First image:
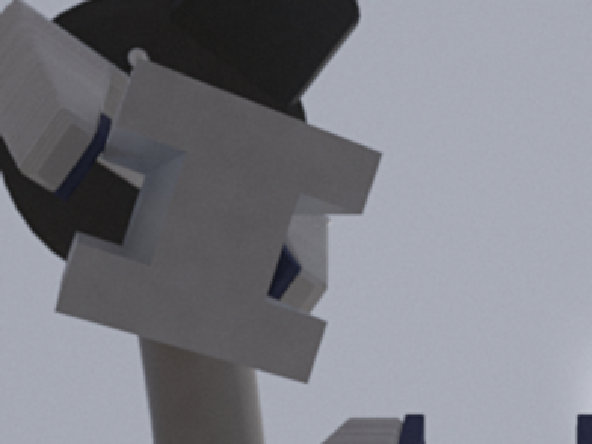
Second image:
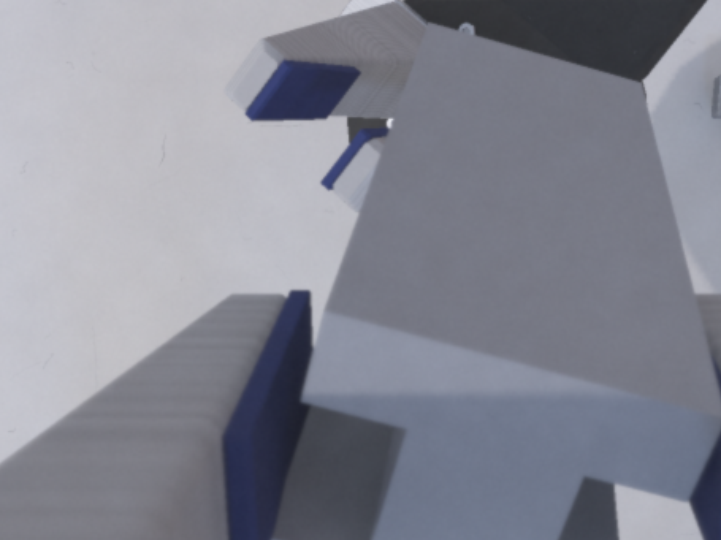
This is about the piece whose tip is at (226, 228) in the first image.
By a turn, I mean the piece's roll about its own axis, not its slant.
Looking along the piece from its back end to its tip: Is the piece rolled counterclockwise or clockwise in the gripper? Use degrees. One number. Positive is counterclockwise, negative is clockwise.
-15
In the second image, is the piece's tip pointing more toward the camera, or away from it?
Away
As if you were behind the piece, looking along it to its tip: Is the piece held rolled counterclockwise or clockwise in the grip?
Clockwise
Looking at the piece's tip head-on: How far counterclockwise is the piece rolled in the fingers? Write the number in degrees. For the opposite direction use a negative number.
15
